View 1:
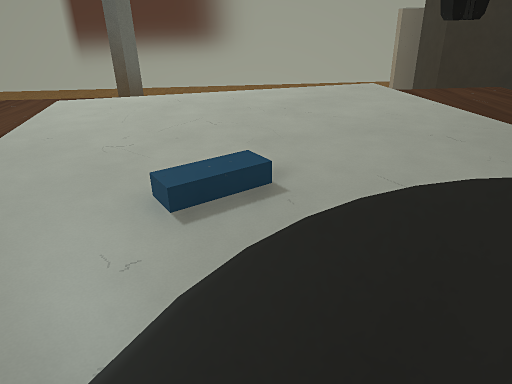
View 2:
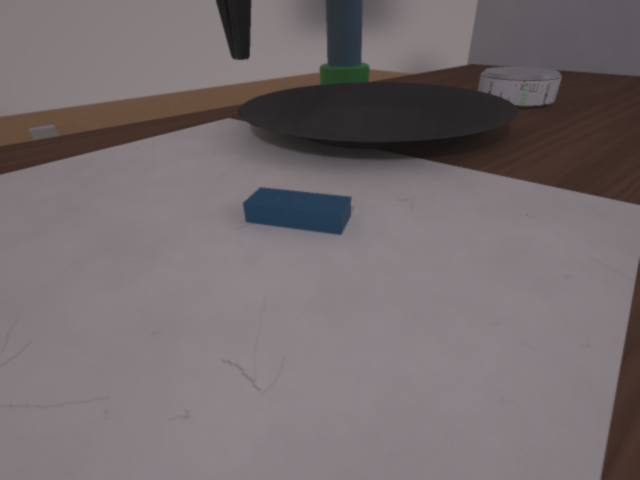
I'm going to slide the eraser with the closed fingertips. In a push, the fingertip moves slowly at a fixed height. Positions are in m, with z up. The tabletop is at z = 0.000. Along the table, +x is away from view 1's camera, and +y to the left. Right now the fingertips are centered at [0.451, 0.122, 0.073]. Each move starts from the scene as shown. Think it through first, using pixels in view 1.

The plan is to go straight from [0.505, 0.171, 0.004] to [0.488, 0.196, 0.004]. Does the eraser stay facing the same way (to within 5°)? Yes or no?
Center of mass: [213, 177]
Path: [295, 159] to [250, 171]
The line of the push goes through the center of mass.
That leaves almost no lever to turn it.
Answer: Yes

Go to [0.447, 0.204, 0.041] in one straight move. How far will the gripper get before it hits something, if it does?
Path of the gripper's tip: [461, 20] to [224, 120]
Height above the table: 0.073 m to 0.041 m
Nothing is in the way.
Answer: All the way

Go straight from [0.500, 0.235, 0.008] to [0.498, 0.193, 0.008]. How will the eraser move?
Center of mass: [213, 177]
Path: [179, 158] to [255, 158]
Looking along the push, its line passes 0.023 m left of the center of mass.
Pushing on the left turns it clockwise.
Answer: It slides, and turns clockwise by about 10° (seen from above).

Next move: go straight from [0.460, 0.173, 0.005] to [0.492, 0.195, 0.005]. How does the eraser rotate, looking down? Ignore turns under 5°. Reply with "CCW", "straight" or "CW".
Center of mass: [213, 177]
Path: [300, 192] to [253, 167]
Looking along the push, its line passes 0.025 m right of the center of mass.
Pushing on the right turns it counterclockwise.
Answer: CCW

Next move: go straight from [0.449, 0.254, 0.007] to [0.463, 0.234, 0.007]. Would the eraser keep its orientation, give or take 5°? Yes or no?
Center of mass: [213, 177]
Path: [109, 203] to [165, 188]
The line of the push goes through the center of mass.
That leaves almost no lever to turn it.
Answer: Yes

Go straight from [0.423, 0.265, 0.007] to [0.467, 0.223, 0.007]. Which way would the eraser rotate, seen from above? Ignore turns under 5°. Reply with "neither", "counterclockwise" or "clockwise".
Center of mass: [213, 177]
Path: [52, 236] to [191, 183]
The line of the push goes through the center of mass.
That leaves almost no lever to turn it.
Answer: neither

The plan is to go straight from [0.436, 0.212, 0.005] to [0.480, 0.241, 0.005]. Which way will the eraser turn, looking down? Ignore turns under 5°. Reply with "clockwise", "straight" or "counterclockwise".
Center of mass: [213, 177]
Path: [208, 219] to [159, 176]
Looking along the push, its line passes 0.020 m left of the center of mass.
Pushing on the left turns it clockwise.
Answer: clockwise
